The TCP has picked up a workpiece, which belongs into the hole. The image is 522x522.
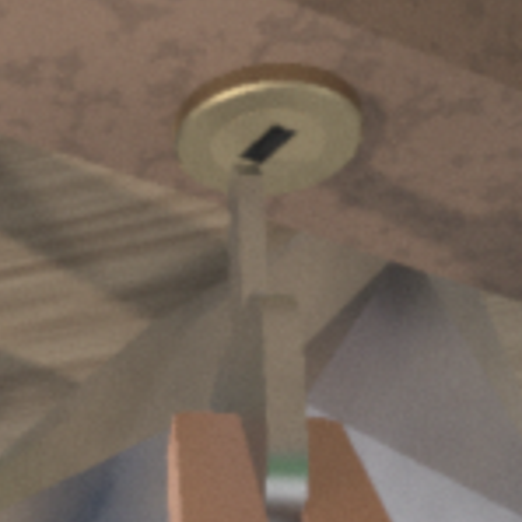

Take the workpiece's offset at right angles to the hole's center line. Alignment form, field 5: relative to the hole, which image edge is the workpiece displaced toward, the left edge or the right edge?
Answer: Left edge
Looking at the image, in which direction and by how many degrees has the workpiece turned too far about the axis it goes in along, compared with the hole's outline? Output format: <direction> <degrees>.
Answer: counterclockwise 23.2
